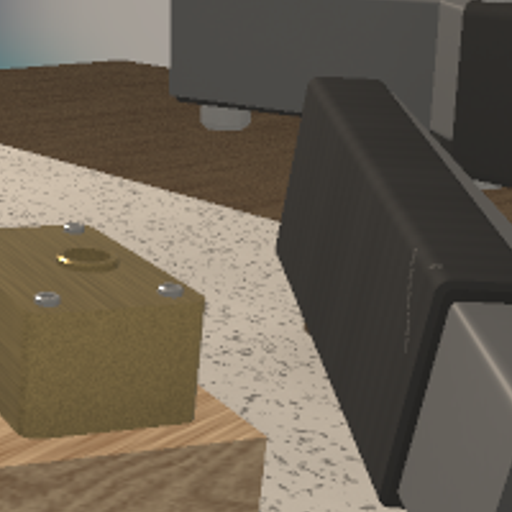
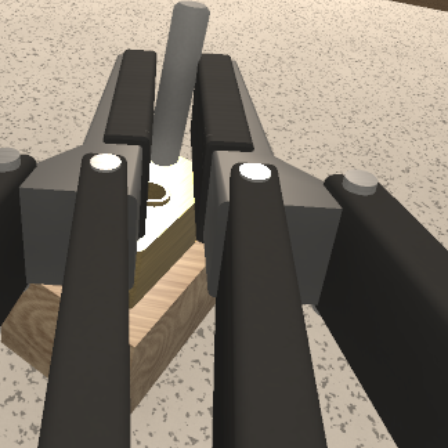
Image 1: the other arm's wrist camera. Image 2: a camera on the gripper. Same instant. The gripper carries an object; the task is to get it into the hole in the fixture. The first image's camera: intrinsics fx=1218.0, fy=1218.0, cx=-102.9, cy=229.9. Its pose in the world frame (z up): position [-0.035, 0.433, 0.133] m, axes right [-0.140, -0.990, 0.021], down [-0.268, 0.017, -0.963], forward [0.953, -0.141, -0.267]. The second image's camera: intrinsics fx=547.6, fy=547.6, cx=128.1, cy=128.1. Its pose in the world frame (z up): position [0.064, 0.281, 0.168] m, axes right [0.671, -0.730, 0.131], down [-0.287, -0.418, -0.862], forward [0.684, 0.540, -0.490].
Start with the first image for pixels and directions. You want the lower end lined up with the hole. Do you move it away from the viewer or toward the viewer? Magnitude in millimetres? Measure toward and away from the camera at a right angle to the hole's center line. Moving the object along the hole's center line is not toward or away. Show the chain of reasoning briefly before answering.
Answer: The first image: lower end at (225, 128), hole at (87, 254)
The second image: lower end at (161, 160), hole at (152, 190)
Let g be the gap along the axis, d the offset away from the first image's camera, and s the offset to the right in the first image
s ≈ 22.8 mm
In the first image it looks 23.5 mm out along the axis: 0.96 g + 0.28 d - 0.01 s = 23.5
In the second image it looks 1.0 mm across the axis (right is positive): 0.82 d + 0.58 s = 1.0
Solving: g = 29.1 mm, d = -14.9 mm
Final answer: Away, 14.9 mm

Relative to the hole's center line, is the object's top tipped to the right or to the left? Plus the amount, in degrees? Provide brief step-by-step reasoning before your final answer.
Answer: Lower end at (225, 128)
10 mm back along its center line: (227, 70)
If it were straight, that would be at (230, 70)
The difference has a component of 2.7 px to the left
At about 6.03 px/mm, that's 2.7 / 6.03 = 0.4 mm
Its top leans asin(0.4 / 10) = 2° that way, so its lower end points to the right
Final answer: Left, 2 degrees
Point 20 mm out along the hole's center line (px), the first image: (94, 154)
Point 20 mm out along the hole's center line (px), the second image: (161, 138)
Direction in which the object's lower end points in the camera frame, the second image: [-0.15, 0.89, 0.44]
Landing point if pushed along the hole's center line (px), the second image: (144, 247)
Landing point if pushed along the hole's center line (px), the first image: (210, 288)
